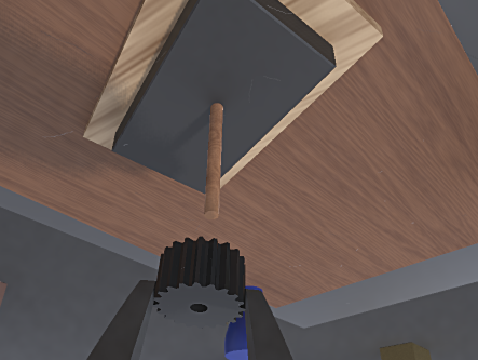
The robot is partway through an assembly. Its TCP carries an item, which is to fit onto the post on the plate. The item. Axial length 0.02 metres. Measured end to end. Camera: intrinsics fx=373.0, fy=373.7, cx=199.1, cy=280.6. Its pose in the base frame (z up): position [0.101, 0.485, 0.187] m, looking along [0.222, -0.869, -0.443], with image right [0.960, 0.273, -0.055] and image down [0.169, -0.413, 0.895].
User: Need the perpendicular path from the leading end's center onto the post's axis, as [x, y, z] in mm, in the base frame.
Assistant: [2.2, 1.8, 0.0]
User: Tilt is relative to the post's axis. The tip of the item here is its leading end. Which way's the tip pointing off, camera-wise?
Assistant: Away from the camera.
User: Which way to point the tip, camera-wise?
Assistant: Toward the camera.
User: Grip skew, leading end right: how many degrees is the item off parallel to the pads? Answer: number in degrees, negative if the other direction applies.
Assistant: 0.0
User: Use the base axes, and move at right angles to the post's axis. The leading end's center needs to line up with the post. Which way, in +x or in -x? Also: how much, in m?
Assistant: +x, 0.0022 m
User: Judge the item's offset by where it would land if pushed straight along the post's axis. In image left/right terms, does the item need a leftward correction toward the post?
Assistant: No
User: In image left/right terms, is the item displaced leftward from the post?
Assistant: Yes
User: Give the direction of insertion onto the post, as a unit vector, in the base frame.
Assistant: [0.00, 0.00, -1.00]
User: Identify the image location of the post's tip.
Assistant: (211, 215)
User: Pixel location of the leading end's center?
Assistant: (202, 264)
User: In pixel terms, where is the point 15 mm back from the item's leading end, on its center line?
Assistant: (199, 295)
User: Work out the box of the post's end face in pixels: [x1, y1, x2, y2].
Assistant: [204, 210, 218, 219]
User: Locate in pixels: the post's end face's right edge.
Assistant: (218, 215)
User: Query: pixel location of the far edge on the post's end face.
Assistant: (211, 219)
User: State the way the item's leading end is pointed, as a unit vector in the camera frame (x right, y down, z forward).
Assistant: [0.07, -0.84, 0.54]
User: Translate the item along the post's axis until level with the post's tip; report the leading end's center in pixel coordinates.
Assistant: (205, 216)
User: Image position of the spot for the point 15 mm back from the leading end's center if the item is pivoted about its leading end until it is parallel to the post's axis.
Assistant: (200, 297)
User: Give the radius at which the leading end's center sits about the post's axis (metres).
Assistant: 0.0029 m
